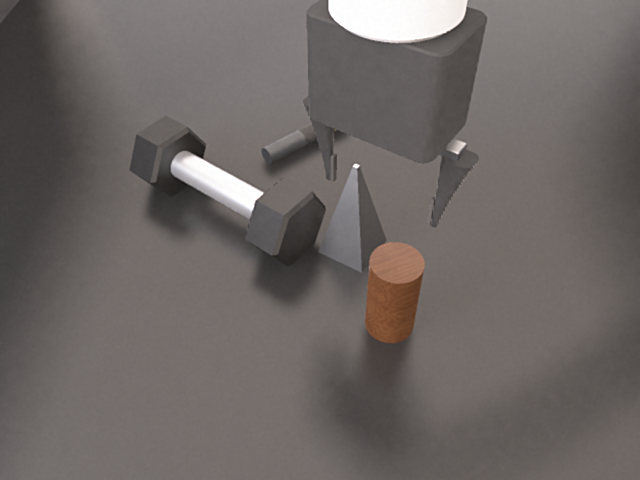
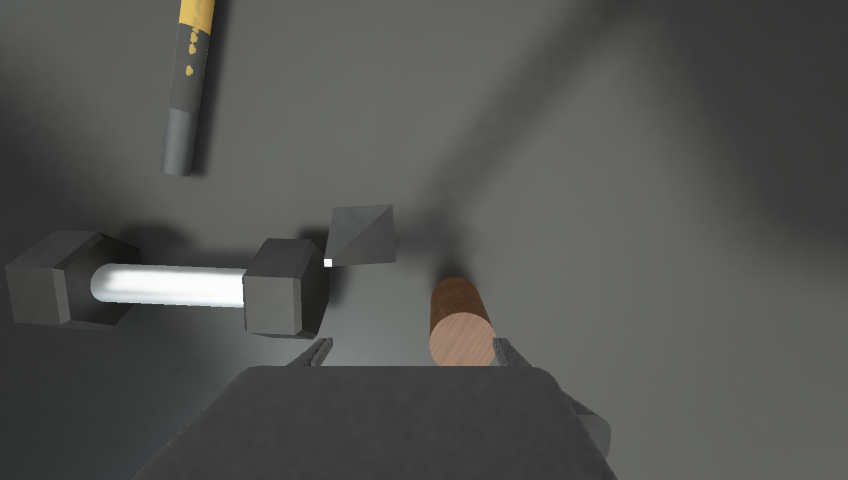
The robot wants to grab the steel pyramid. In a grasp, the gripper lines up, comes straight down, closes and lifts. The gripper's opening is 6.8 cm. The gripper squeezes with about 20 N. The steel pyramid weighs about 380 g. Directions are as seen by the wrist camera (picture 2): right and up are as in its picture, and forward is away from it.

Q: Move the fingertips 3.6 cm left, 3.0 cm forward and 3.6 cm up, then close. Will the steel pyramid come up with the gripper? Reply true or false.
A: true
